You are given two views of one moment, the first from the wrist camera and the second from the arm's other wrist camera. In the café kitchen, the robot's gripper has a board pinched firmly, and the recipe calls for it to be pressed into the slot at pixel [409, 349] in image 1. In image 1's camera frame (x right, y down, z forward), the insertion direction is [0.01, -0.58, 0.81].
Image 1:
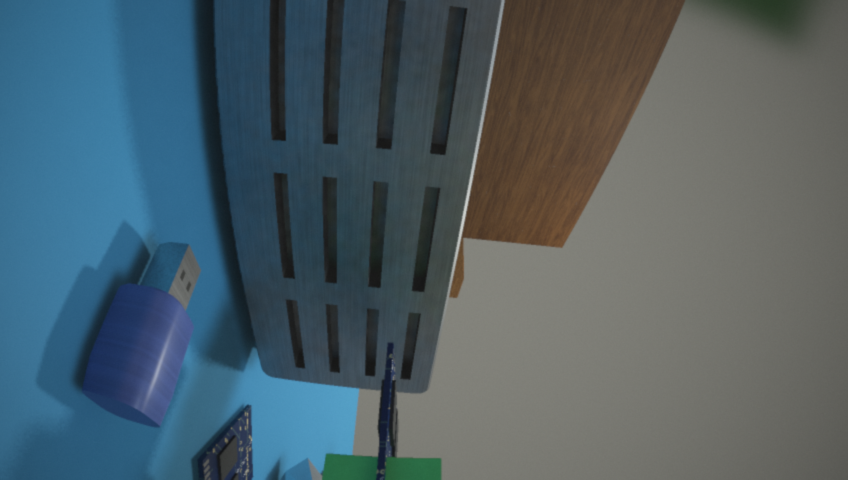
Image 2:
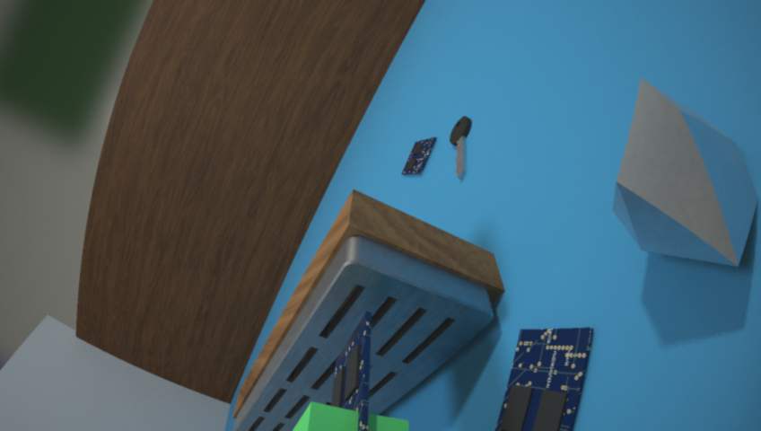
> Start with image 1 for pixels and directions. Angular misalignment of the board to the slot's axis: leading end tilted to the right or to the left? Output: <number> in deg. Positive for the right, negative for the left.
0
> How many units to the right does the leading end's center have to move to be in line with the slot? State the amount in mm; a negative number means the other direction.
+5
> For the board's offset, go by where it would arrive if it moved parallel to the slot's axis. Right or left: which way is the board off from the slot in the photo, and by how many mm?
Left, 5 mm
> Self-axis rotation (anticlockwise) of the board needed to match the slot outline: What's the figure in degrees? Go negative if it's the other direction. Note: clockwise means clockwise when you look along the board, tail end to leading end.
-6
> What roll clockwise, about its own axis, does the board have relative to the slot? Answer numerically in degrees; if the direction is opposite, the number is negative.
-6
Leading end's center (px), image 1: (392, 375)
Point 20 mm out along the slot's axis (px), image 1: (407, 404)
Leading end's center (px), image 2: (352, 338)
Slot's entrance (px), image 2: (340, 313)
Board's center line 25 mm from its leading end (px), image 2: (347, 406)
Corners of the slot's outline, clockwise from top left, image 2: (356, 283), (365, 287), (327, 338), (318, 335)
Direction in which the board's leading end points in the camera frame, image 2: [0.01, -0.58, 0.81]
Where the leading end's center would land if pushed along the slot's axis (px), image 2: (353, 315)
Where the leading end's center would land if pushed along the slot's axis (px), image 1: (394, 350)
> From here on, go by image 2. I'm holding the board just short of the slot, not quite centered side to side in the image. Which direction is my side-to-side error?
Rightward.
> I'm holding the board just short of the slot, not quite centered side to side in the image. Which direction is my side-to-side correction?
Leftward.
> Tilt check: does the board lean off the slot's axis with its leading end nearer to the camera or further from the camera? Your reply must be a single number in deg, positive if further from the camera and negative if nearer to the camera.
0
